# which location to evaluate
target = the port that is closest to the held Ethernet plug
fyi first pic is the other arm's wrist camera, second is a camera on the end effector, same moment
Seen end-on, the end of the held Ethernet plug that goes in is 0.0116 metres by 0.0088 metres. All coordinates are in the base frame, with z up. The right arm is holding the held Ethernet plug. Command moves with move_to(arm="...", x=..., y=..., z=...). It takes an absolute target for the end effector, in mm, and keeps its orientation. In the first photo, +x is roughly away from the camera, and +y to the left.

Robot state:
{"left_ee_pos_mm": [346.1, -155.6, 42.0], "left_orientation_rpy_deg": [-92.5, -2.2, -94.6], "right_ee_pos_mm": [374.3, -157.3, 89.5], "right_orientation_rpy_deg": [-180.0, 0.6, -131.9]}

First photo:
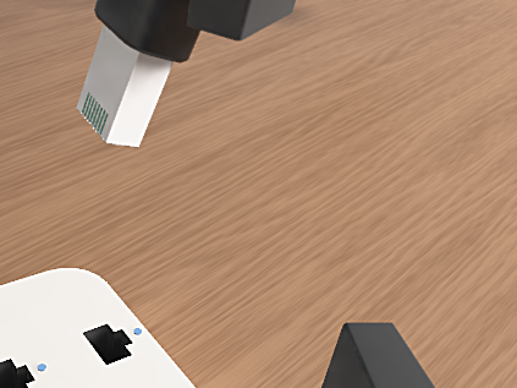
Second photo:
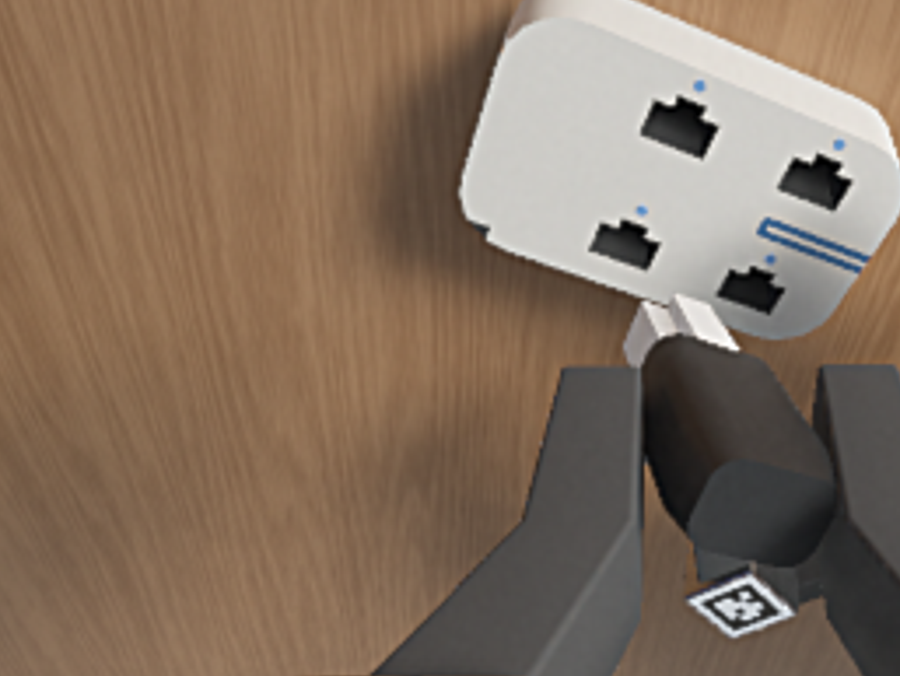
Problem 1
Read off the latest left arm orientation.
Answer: [-92.5, -2.2, -94.6]

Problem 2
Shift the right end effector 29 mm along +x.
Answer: move_to(arm="right", x=403.3, y=-157.3, z=89.5)
